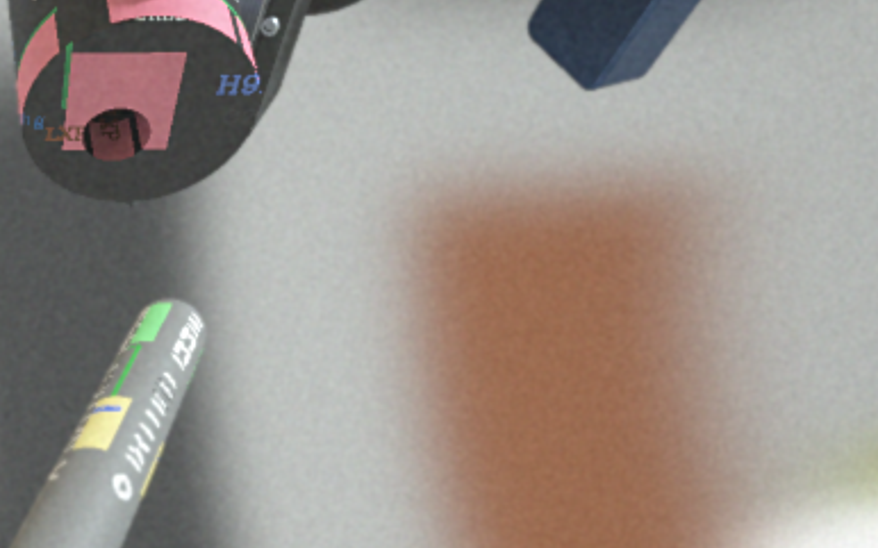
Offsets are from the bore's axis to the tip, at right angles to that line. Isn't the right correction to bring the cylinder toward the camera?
No
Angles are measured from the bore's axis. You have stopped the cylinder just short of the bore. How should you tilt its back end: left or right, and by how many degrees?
Right, 17°
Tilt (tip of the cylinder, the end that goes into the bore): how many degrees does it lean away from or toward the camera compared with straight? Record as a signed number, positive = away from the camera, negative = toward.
32°
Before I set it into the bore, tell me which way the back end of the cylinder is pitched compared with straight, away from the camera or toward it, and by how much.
Toward the camera by 32°
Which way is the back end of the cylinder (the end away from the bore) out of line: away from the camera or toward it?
Toward it
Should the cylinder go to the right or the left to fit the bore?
It should go to the left.
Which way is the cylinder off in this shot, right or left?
It's off to the right.
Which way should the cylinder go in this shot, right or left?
It should go left.
